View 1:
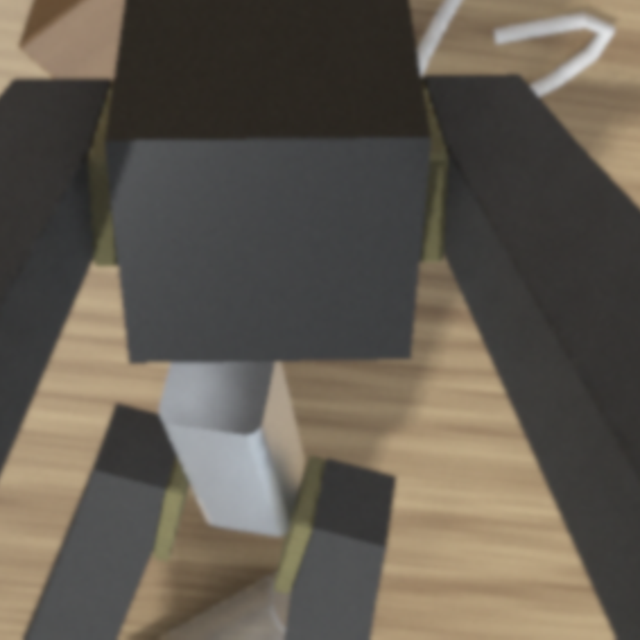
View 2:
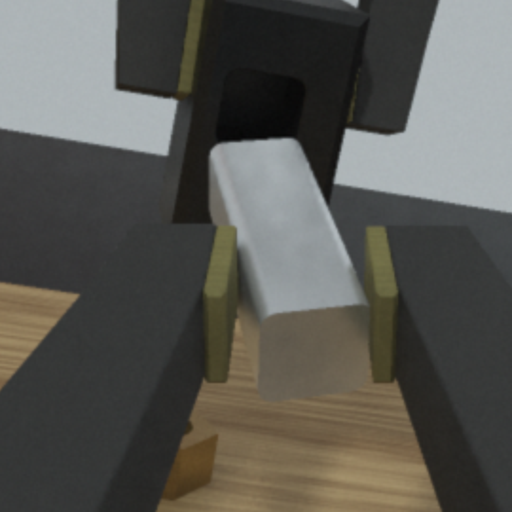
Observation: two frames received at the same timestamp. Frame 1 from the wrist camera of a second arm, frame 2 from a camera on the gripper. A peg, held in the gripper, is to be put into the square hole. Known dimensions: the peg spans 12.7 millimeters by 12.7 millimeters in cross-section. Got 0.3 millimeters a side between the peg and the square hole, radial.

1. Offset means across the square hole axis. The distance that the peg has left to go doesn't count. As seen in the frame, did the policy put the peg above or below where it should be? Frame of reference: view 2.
Below
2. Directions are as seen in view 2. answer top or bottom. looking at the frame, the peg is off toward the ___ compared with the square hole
bottom
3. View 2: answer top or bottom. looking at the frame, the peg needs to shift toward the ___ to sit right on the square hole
top
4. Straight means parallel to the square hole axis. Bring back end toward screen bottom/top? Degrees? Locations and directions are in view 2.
Toward screen top, 15°
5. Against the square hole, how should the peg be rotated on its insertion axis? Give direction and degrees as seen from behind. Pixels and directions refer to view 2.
Clockwise 12°
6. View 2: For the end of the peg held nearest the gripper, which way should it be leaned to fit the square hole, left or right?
left
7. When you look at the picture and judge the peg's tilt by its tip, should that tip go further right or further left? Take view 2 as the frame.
The tip should go further right.
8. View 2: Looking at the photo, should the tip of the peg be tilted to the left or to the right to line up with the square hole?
To the right.
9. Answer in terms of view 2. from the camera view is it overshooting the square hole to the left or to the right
to the left
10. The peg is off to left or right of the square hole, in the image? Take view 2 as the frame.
Left
